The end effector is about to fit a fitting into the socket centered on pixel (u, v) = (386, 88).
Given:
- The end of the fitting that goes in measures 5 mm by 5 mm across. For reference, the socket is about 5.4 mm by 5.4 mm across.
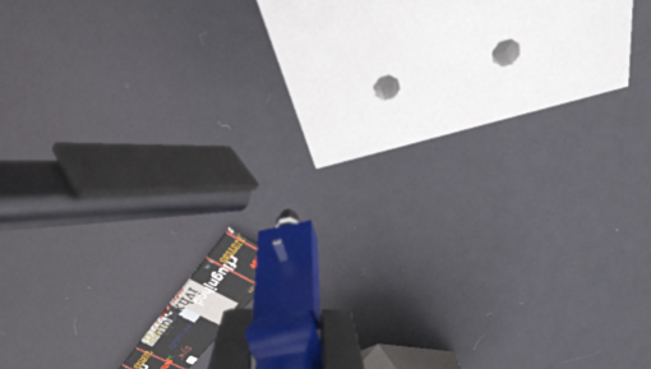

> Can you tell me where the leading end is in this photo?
(288, 213)
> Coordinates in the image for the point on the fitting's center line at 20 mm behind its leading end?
(287, 278)
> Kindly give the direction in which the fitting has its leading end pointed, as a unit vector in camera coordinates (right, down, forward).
[0.00, -0.71, 0.71]
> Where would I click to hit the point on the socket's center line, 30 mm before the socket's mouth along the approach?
(401, 162)
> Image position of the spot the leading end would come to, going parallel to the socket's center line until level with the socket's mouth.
(290, 189)
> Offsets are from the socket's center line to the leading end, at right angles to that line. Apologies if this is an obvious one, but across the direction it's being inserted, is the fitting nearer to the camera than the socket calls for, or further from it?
further
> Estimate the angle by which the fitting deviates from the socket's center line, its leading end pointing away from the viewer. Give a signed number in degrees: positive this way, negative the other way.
-4
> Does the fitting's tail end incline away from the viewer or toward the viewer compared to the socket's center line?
away
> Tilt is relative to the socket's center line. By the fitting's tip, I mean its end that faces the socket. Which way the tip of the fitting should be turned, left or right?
It should be turned to the right.
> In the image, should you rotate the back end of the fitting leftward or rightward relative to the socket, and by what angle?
Leftward, 2°
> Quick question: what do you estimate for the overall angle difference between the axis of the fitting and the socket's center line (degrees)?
5
